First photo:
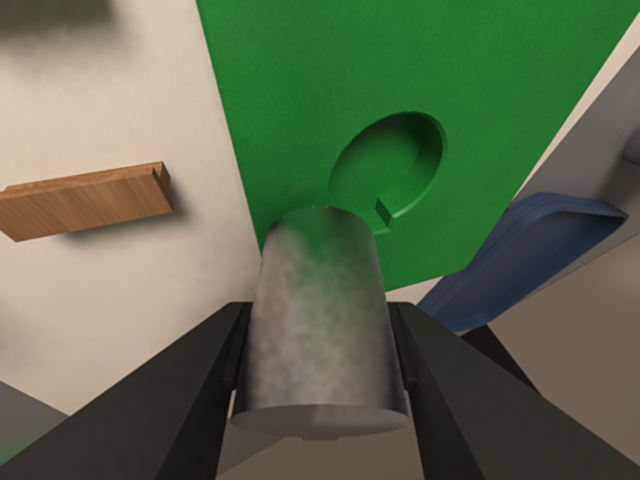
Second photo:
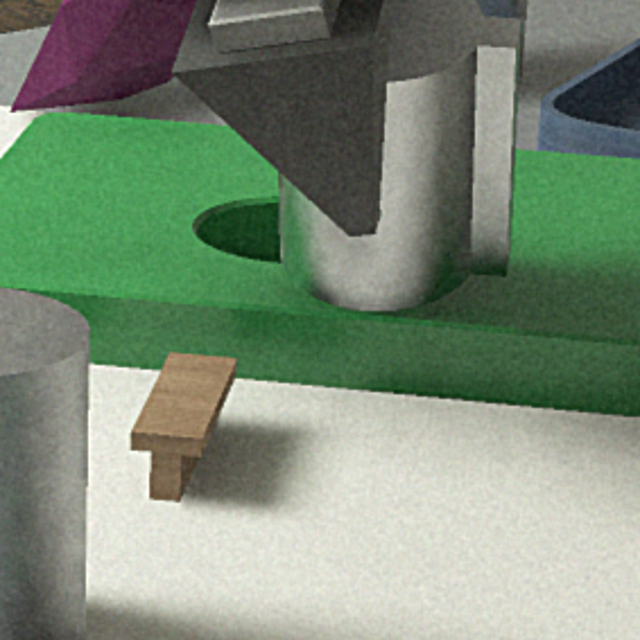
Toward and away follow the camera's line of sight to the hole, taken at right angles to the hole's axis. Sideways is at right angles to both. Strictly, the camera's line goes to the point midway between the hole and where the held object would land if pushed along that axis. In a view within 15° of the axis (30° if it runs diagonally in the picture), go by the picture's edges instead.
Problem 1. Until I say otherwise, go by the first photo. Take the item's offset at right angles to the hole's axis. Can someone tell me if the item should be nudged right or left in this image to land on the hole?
It should be nudged right.
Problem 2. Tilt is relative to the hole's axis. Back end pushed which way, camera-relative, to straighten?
Away from the camera.
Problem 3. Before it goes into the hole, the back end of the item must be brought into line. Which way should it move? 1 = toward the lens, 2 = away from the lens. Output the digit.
2
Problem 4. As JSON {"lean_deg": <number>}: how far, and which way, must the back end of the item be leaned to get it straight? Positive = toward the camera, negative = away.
{"lean_deg": -9}
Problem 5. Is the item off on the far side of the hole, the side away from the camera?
Yes
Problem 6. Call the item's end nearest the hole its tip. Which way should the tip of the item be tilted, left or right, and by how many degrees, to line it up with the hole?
Left, 15 degrees
